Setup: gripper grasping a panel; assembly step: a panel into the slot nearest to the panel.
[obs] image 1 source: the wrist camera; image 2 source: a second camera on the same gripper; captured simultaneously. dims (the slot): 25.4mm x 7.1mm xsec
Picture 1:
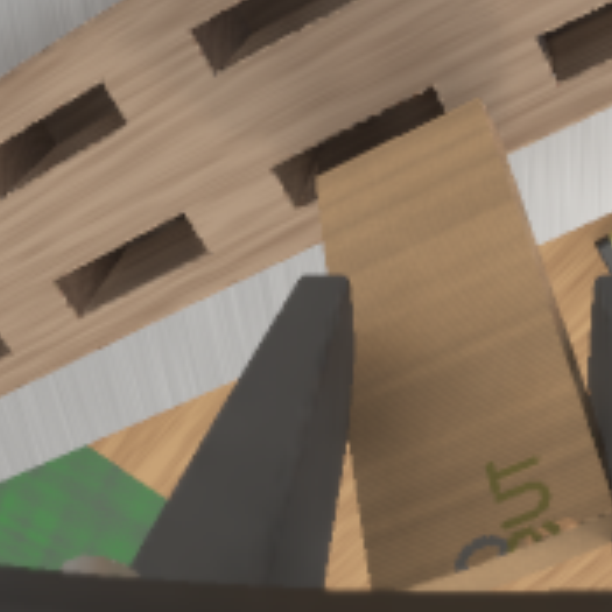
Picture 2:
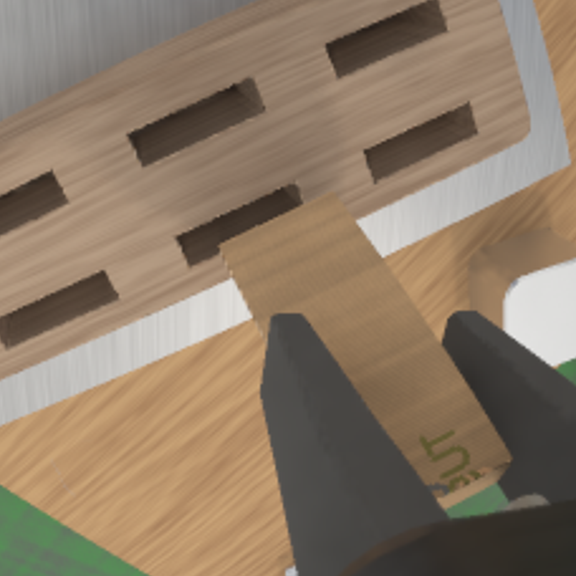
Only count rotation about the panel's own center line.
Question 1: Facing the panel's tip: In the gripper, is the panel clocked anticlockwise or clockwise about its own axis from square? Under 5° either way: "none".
clockwise
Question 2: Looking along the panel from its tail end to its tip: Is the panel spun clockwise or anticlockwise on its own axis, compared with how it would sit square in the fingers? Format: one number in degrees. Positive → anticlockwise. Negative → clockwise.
24.5
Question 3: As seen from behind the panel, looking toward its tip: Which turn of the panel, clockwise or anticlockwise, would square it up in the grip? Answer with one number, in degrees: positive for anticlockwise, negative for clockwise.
-24.5
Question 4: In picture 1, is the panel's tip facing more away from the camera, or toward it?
away
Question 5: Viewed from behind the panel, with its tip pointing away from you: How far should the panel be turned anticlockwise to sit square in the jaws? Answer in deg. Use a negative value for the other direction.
-24.5
